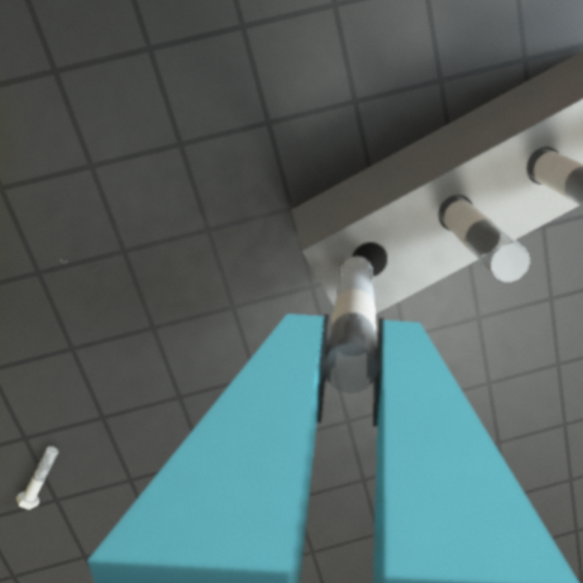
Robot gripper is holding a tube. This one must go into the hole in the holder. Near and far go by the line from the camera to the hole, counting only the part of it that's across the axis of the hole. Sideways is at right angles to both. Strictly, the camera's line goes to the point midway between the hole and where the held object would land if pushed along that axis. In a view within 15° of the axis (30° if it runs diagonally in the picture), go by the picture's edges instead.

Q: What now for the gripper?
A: Tilt the tube's back end 5° right and 10° to the far side, pivoting on its leading end. Shift the tube 6 mm right. Then slide it straight in.

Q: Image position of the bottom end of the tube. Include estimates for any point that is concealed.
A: (356, 271)

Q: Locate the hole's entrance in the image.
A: (369, 259)

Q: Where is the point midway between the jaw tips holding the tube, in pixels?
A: (352, 344)

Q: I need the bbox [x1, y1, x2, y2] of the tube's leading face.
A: [342, 257, 371, 286]

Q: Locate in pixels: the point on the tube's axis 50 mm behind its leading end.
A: (354, 309)

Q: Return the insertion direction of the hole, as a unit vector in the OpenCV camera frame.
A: [-0.16, -0.41, 0.90]

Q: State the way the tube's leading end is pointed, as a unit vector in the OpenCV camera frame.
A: [-0.01, -0.30, 0.95]

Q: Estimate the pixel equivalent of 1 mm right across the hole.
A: 3.0

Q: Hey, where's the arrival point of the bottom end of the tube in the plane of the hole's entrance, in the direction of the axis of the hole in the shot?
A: (355, 268)

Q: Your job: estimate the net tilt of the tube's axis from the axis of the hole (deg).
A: 11°
